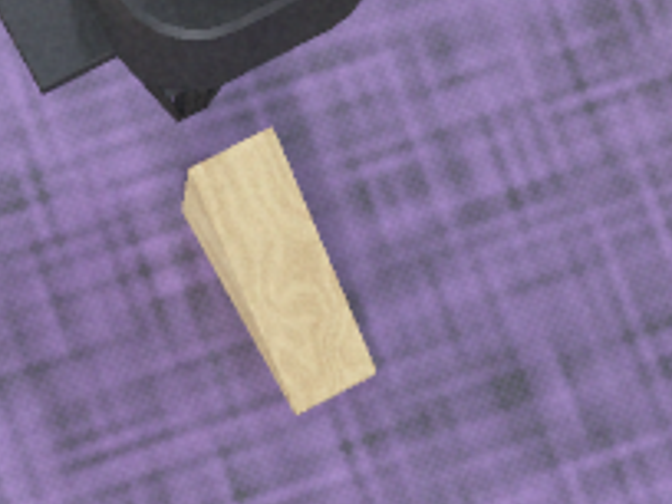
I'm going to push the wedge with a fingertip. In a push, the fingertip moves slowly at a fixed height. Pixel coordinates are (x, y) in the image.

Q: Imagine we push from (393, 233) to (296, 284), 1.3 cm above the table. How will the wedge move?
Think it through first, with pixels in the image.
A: In the image, it goes mostly left.
The center of mass is at (265, 250).
The push's line passes below the center of mass.
Pushing left, below the center of mass, turns it clockwise.
Answer: It slides, and turns clockwise by about 25° (seen from above).
